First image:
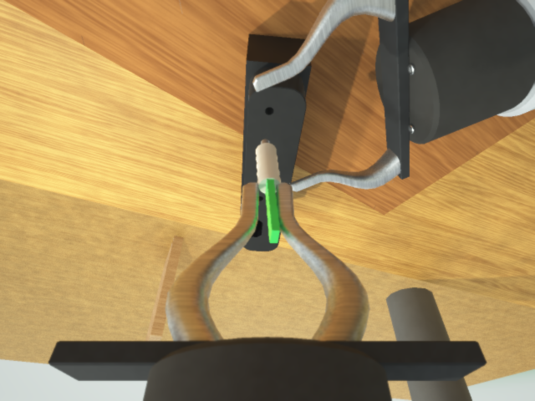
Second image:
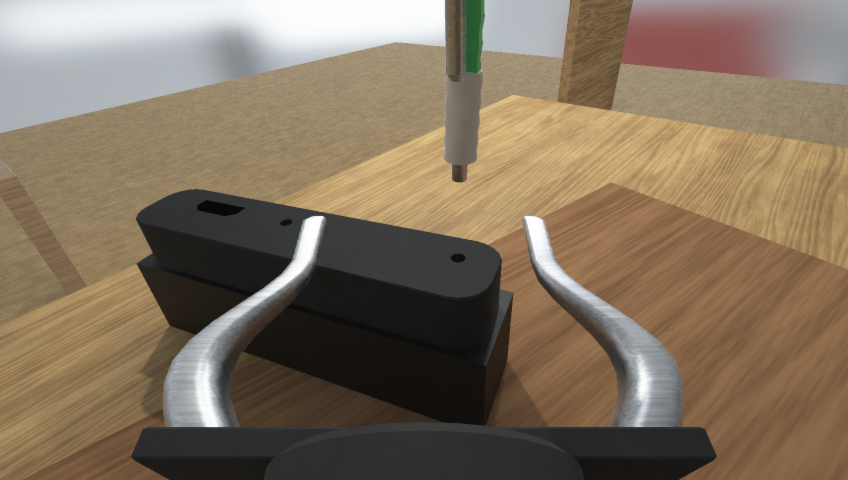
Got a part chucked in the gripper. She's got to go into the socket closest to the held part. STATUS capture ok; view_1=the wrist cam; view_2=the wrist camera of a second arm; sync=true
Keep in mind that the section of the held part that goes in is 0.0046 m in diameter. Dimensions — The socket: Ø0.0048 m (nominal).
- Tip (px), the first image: (265, 142)
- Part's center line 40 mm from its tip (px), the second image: (466, 37)
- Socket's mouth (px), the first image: (269, 111)
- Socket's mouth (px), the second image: (458, 257)
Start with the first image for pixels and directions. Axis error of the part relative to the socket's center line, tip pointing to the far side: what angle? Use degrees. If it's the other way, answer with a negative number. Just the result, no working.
4
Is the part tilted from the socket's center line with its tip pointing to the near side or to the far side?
Far side
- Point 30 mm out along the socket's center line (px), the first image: (269, 144)
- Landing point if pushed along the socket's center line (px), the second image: (459, 254)
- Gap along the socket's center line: 28 mm
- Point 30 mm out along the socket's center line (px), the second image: (457, 176)
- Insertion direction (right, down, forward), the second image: [0.05, 0.83, 0.56]
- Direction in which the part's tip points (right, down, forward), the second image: [0.01, 0.78, 0.62]
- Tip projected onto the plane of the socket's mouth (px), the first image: (265, 111)
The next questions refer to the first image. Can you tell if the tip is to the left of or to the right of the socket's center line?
Left
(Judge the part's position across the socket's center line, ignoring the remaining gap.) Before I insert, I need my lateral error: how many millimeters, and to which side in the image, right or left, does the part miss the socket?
2 mm, left
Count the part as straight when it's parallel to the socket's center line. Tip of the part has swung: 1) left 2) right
1
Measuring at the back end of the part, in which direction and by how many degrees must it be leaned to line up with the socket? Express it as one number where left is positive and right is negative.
+4°
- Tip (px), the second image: (459, 178)
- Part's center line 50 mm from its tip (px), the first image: (272, 217)
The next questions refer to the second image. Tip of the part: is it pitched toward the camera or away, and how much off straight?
Away, 4°
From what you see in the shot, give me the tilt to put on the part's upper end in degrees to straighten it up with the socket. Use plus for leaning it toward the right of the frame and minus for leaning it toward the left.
-3°
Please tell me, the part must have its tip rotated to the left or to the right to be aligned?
To the right.
